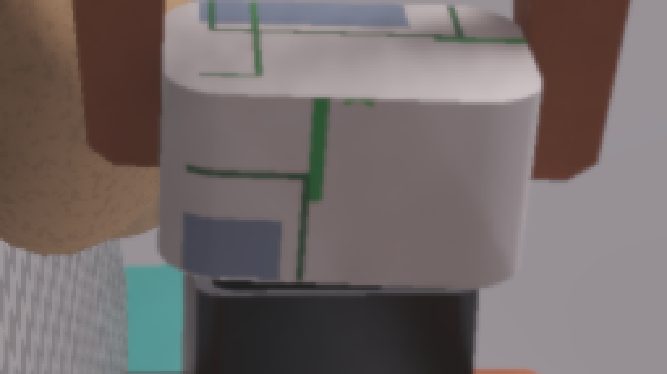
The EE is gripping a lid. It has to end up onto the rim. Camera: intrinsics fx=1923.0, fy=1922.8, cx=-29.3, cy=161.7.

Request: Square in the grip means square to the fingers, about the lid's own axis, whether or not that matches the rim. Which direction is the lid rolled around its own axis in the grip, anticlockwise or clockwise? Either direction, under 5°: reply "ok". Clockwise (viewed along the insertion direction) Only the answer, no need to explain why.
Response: ok
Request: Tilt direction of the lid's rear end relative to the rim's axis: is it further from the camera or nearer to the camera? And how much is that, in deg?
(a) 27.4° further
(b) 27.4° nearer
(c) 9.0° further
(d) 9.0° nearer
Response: d
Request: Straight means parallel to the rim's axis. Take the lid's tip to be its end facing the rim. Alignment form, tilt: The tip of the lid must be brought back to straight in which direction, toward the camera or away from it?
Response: The tip must be brought back 9.0° toward the camera.
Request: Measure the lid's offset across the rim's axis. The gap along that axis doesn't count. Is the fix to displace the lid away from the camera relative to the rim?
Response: Yes
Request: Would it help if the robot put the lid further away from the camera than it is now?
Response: Yes
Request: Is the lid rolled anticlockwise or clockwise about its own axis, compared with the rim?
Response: clockwise
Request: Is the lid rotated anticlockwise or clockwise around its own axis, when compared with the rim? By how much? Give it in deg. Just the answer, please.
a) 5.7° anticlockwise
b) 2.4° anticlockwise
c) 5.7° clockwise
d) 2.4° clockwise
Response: c
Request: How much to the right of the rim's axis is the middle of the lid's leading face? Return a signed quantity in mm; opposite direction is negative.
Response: 0
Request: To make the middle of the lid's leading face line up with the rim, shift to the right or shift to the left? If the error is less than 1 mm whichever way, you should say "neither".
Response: neither
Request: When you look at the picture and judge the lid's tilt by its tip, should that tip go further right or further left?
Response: The tip should go further right.
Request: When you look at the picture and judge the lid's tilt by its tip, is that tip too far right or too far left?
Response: The tip is too far left.
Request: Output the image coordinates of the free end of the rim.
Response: x=326, y=263
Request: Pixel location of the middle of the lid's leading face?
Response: x=331, y=226
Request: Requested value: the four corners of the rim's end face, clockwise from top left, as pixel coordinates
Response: x=181, y=237, x=443, y=234, x=485, y=292, x=199, y=295
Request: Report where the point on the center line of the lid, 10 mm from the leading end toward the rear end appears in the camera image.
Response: x=340, y=115
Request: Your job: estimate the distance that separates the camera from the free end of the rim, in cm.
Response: 16.6 cm
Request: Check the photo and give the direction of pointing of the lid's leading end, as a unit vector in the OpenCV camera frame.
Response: [0.01, 0.90, 0.43]
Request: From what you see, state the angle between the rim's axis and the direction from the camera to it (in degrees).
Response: 71.2
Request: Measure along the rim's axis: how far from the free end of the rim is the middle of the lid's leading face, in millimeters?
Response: 5 mm
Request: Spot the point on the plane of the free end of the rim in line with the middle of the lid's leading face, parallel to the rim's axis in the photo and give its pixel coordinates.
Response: x=329, y=282
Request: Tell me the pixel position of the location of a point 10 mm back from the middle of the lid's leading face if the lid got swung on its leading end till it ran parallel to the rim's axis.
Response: x=336, y=108
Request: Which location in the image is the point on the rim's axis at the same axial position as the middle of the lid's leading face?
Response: x=328, y=210
